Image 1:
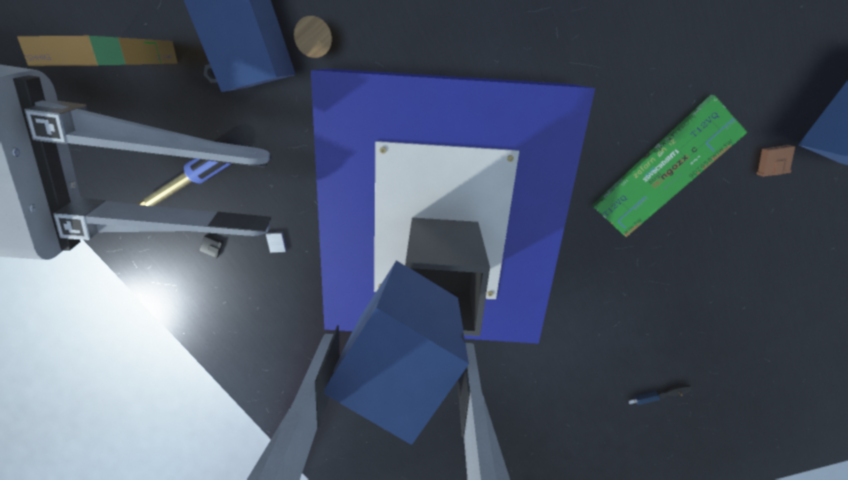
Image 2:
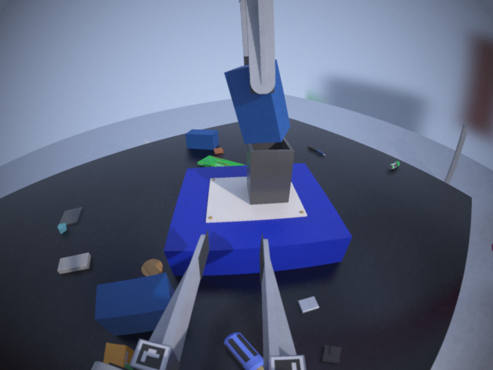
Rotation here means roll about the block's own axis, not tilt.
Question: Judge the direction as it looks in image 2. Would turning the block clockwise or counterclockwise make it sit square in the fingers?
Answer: Counterclockwise

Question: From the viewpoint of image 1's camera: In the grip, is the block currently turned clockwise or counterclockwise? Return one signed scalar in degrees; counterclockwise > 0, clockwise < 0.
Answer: -29

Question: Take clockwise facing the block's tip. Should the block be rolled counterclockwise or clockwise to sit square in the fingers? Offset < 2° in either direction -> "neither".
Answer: Clockwise

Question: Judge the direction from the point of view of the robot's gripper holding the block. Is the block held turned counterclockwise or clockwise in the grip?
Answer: Clockwise
